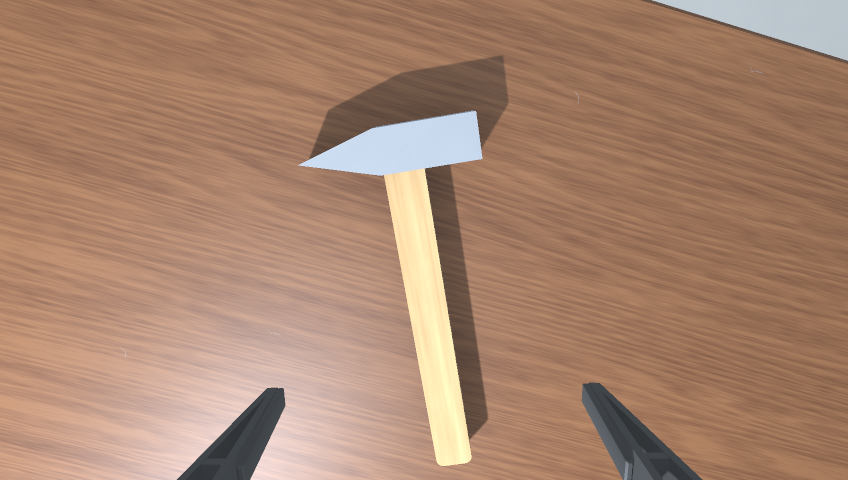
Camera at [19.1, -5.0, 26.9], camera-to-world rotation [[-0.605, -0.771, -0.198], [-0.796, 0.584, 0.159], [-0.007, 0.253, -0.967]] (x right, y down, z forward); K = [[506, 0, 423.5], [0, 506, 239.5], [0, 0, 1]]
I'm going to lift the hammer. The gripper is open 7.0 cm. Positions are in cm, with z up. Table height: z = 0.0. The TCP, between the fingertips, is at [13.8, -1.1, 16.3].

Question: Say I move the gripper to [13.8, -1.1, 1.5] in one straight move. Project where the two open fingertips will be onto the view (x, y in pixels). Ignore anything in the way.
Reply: [362, 238] and [497, 236]

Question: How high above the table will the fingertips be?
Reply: 1.5 cm

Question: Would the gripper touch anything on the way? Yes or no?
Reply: No

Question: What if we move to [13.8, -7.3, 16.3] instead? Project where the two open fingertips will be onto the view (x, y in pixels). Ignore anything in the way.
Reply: [499, 243] and [824, 237]

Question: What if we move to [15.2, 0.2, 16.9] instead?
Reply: [193, 400] and [505, 395]

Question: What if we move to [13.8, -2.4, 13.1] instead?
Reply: [348, 311] and [587, 307]
